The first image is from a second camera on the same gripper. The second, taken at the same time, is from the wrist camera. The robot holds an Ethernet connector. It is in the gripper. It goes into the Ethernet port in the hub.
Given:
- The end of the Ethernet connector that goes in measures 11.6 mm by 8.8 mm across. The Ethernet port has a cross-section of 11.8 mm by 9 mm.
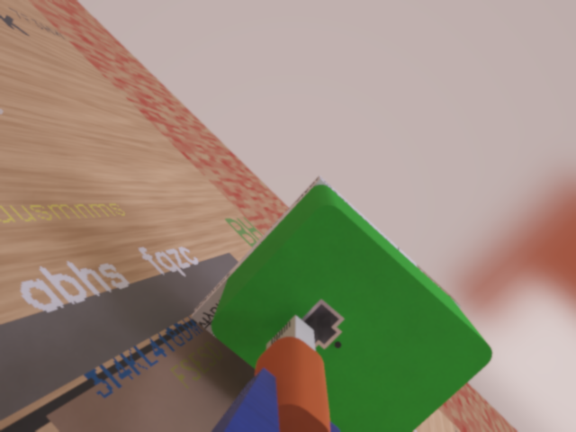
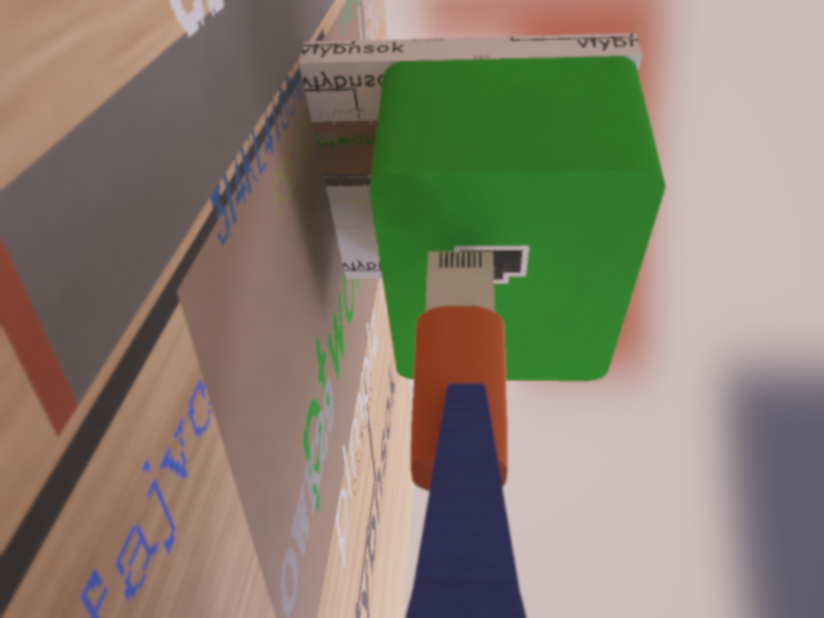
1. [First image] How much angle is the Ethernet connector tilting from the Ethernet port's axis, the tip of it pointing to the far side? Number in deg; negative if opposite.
0.0

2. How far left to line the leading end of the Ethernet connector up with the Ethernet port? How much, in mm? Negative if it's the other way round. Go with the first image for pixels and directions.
-7.3

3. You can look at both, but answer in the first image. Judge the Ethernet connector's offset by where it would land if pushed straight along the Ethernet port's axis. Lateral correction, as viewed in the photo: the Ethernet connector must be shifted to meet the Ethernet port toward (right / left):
Right

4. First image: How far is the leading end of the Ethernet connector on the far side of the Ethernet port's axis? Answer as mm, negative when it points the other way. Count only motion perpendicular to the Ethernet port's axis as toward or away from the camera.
0.8

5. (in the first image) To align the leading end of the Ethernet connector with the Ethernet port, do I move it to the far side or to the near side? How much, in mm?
Near side, 0.8 mm

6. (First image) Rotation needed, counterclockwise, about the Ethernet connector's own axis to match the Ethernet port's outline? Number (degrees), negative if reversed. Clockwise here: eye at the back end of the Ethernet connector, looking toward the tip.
0.0

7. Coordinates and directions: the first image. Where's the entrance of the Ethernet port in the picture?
[315, 325]

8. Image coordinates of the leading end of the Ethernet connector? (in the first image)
[290, 336]

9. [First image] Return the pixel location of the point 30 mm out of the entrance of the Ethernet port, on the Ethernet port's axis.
[322, 387]

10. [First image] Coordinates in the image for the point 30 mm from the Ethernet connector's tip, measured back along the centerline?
[289, 404]

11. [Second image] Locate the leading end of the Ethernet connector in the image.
[460, 262]

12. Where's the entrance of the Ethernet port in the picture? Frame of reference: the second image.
[490, 261]

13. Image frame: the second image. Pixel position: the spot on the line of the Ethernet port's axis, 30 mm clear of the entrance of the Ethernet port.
[494, 398]

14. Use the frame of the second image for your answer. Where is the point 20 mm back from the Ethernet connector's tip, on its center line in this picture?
[459, 354]

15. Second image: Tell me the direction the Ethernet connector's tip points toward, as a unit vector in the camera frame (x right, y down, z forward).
[0.04, -0.80, 0.59]

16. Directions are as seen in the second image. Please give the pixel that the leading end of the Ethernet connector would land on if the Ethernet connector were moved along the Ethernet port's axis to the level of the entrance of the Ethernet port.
[460, 245]

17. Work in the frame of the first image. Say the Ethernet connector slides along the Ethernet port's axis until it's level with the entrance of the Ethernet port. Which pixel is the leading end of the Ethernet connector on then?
[290, 329]
